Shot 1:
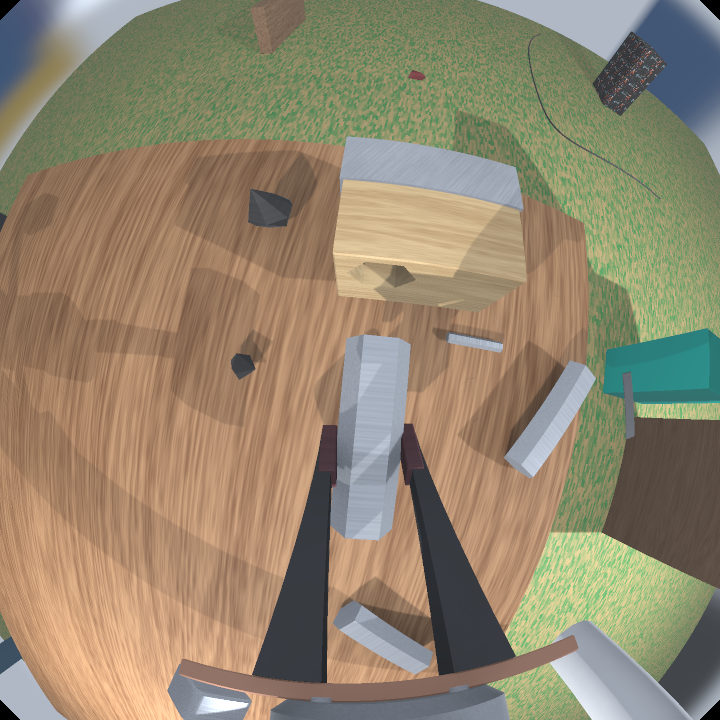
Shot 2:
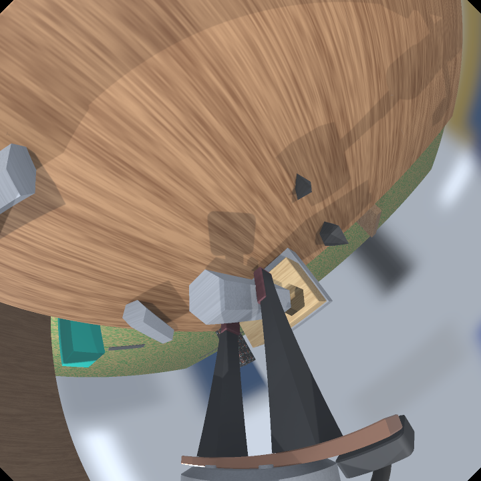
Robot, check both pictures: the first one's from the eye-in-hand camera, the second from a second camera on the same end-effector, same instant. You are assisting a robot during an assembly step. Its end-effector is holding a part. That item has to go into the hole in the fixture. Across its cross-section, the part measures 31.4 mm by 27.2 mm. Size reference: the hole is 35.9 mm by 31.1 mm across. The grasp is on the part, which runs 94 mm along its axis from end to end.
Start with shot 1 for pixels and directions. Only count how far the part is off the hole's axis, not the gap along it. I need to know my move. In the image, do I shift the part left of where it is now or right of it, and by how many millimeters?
Left of it, 1.3 mm

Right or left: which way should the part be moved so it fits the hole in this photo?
left
